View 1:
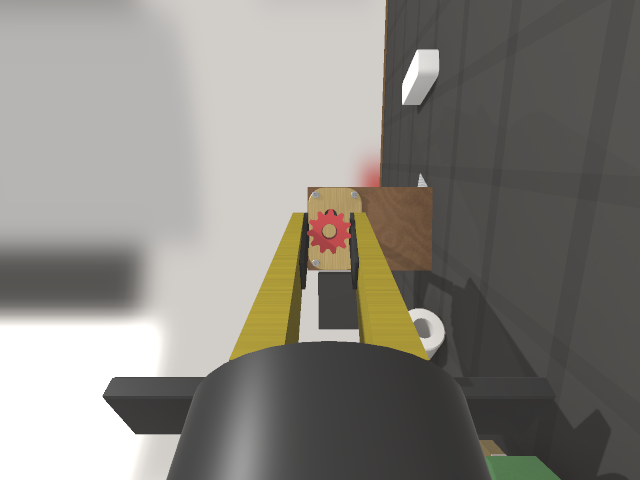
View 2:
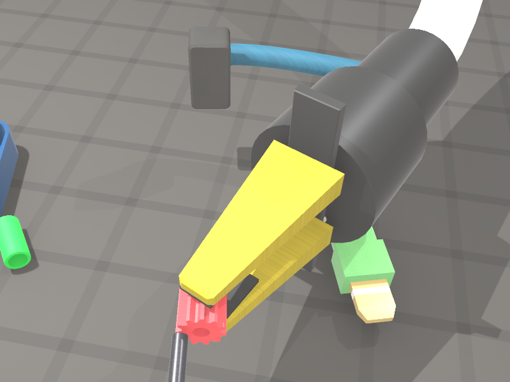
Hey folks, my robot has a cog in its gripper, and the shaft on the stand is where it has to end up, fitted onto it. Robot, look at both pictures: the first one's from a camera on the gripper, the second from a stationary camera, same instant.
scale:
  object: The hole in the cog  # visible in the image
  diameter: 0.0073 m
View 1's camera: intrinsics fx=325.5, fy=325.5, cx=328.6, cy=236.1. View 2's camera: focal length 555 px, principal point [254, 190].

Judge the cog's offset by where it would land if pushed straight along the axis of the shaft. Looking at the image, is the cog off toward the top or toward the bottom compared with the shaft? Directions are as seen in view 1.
It's off toward the bottom of the image.
